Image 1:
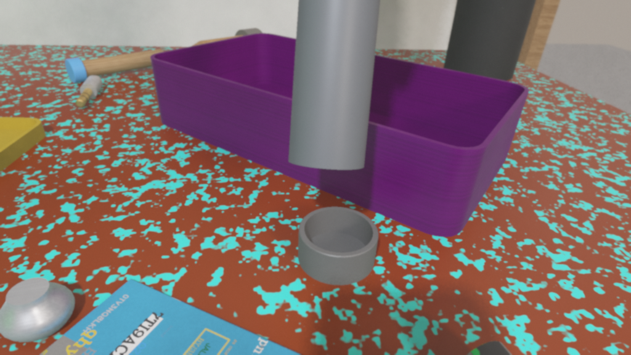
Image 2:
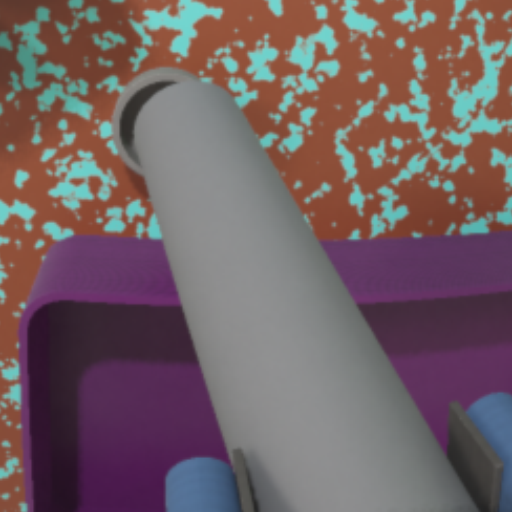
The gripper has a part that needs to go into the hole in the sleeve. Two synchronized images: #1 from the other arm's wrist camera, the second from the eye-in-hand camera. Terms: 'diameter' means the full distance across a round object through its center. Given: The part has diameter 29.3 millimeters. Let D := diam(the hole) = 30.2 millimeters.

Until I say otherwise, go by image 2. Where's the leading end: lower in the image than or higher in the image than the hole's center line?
higher
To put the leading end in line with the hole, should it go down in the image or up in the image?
down
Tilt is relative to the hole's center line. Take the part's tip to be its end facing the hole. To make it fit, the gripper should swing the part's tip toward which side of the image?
Right
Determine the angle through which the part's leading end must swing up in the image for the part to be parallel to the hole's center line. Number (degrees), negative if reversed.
-18.8
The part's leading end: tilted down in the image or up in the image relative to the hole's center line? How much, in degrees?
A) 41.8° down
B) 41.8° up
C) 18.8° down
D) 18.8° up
D
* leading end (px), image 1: (326, 163)
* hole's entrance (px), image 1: (338, 229)
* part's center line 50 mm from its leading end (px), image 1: (337, 27)
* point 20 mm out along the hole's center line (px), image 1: (342, 191)
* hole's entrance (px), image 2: (167, 128)
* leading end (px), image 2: (188, 130)
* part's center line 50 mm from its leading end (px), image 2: (240, 250)
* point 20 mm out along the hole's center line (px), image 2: (169, 142)
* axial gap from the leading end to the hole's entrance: 34.3 mm
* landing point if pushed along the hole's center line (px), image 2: (183, 108)
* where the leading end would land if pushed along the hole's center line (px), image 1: (321, 232)
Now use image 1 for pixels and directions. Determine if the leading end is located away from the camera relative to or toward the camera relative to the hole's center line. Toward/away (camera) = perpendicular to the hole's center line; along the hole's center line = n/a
toward
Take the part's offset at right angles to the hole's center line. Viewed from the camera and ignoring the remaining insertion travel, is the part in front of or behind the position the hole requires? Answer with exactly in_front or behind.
in_front
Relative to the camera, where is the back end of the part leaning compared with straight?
Away from the camera
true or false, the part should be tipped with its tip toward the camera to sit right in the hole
false
